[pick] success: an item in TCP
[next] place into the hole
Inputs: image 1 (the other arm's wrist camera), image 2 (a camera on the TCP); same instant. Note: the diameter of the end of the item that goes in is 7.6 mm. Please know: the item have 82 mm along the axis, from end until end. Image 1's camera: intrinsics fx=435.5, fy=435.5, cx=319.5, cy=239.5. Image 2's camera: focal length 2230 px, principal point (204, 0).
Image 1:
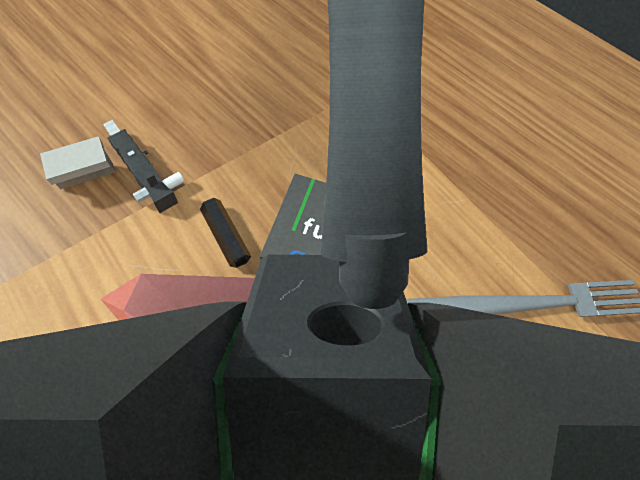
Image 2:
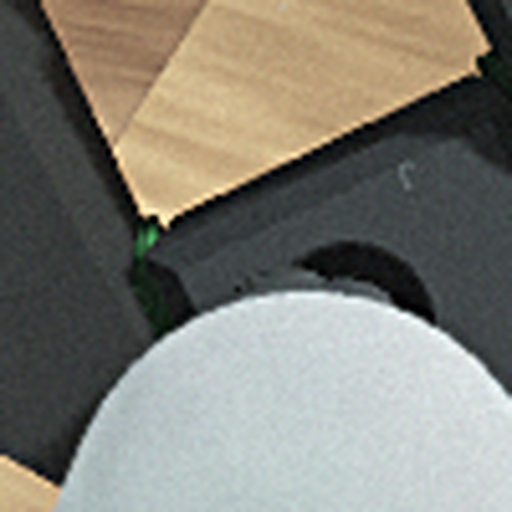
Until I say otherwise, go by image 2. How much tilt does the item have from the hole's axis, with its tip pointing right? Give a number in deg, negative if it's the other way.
-2
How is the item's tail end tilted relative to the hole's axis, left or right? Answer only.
right
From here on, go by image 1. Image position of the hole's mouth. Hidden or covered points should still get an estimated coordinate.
(345, 321)
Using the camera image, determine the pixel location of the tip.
(373, 295)
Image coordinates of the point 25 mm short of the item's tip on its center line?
(375, 56)
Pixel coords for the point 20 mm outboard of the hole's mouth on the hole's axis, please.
(349, 157)
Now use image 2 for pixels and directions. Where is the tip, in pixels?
(286, 336)
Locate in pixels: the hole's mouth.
(349, 326)
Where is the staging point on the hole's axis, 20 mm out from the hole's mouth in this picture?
(352, 389)
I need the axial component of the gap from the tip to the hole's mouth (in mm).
5 mm
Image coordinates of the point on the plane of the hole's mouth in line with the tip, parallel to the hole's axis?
(287, 324)
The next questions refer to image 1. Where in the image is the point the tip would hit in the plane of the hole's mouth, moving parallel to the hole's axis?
(371, 329)
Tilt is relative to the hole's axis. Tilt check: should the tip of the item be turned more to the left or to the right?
left
